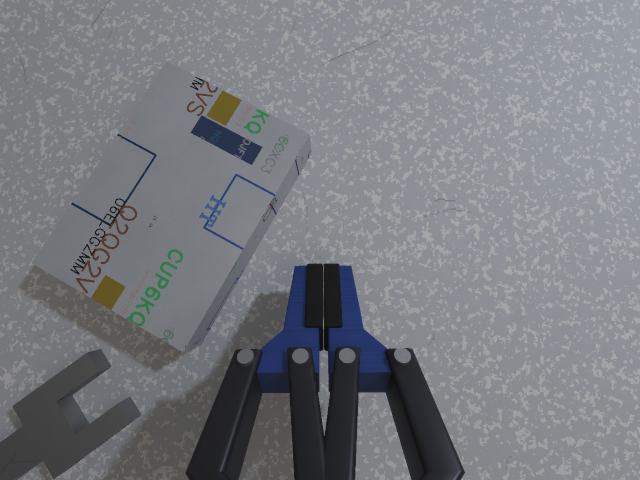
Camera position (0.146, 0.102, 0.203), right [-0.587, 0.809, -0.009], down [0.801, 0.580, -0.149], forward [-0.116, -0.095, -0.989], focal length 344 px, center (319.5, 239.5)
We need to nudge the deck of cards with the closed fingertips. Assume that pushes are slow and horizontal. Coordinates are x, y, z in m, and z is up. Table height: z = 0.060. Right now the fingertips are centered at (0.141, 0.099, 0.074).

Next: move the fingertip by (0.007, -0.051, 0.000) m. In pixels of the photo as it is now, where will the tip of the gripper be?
(205, 213)

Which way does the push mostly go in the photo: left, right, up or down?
left

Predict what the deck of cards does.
It slides along with almost no turn.
